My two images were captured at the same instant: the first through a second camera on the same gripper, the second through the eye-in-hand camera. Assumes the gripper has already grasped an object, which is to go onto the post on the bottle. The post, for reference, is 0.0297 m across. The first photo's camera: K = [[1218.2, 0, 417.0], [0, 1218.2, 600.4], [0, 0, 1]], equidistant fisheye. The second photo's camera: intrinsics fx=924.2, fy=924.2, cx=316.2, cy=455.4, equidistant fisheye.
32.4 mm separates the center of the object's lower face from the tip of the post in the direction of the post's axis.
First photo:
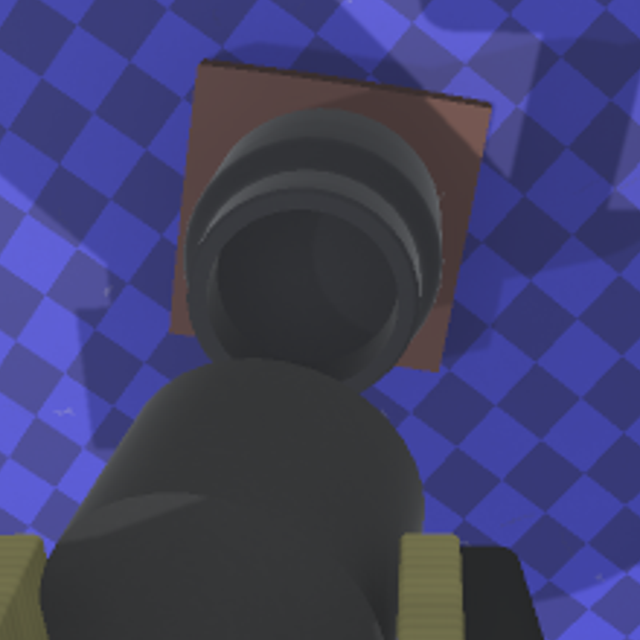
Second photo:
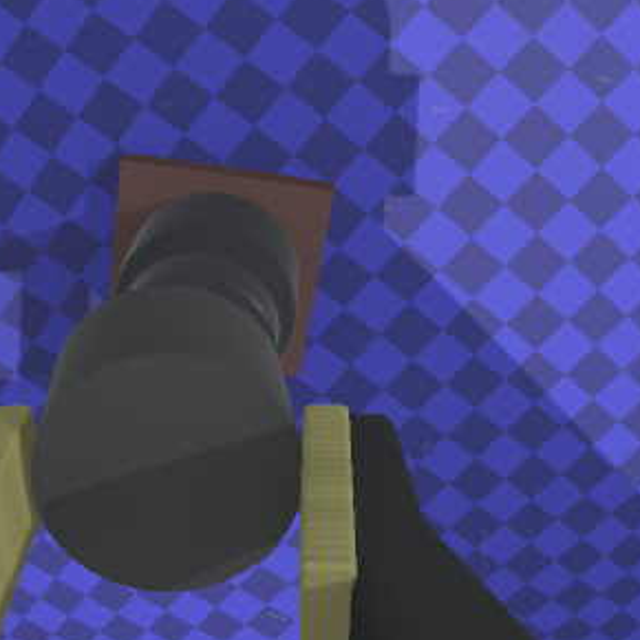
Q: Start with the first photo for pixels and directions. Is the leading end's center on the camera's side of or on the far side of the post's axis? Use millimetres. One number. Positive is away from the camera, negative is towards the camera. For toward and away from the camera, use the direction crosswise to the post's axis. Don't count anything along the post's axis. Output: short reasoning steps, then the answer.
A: The first photo: leading end at [271, 495], post at [301, 301]
The second photo: leading end at [168, 394], post at [193, 350]
Let g be the gap along the axis, d the offset away from the first photo's camera, and s the offset to the right in the first photo
s ≈ 1.7 mm
In the first photo it looks 20.6 mm out along the axis: 0.35 g + 0.94 d - 0.01 s = 20.6
In the second photo it looks 6.9 mm out along the axis: 0.48 g - 0.88 d + 0.02 s = 6.9
Solving: g = 32.4 mm, d = 9.9 mm
Answer: +9.9

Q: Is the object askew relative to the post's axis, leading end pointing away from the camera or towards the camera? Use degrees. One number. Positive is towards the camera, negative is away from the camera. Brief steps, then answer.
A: If it were straight, the object would be seen about 30° from end-on
It's seen about 37° from end-on
Its rear end leans 37 - 30 = 7° away from the camera, so its leading end points towards the camera
Answer: +7

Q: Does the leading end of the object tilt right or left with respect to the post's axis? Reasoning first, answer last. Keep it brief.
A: Leading end at [271, 495]
20 mm back along its center line: [220, 613]
If it were straight, that would be at [248, 600]
The difference has a component of 25.0 px left
At about 10.72 px/mm, that's 25.0 / 10.72 = 2.3 mm
Its rear end leans asin(2.3 / 20) = 7° that way, so its leading end points right
Answer: Right
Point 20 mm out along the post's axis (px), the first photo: [286, 363]
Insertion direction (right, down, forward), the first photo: [0.00, -0.56, 0.83]
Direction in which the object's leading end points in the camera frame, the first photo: [0.15, -0.62, 0.77]
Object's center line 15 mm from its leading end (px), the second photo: [168, 443]
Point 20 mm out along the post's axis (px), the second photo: [178, 408]
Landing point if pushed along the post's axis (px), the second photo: [194, 299]
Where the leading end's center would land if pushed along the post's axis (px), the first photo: [298, 373]

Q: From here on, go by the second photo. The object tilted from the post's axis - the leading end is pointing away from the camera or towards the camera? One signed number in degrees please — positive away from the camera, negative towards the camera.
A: +7
